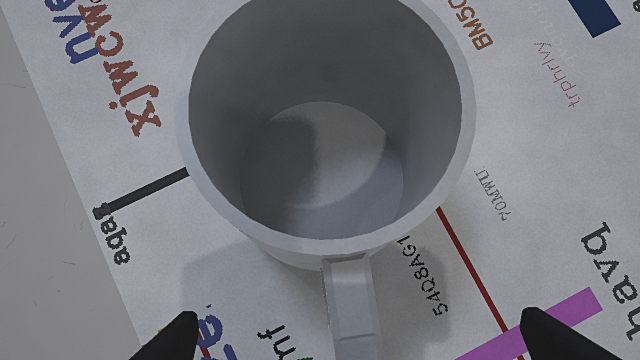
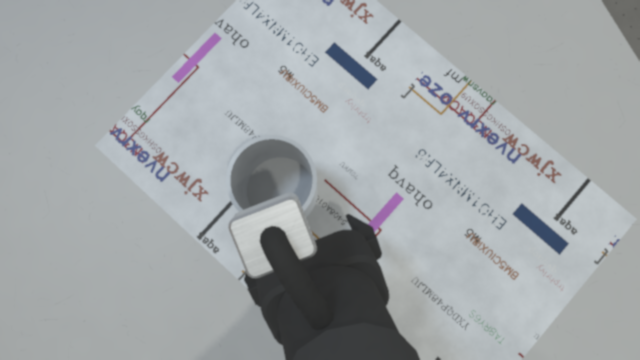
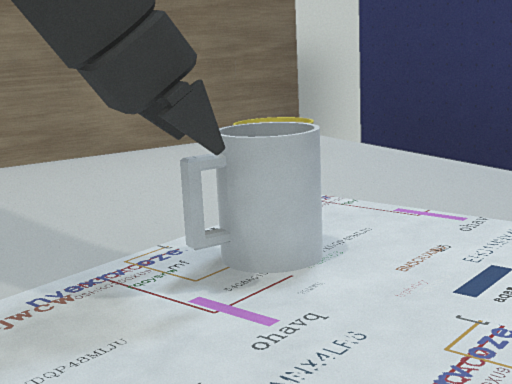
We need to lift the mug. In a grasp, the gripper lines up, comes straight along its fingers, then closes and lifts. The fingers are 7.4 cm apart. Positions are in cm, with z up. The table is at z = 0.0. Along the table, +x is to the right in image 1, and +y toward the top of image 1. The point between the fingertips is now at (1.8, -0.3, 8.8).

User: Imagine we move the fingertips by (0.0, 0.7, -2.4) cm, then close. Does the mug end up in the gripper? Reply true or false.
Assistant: true

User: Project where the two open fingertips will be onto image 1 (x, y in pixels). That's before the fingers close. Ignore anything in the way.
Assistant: (217, 292) and (485, 289)

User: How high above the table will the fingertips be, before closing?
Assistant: 6.5 cm
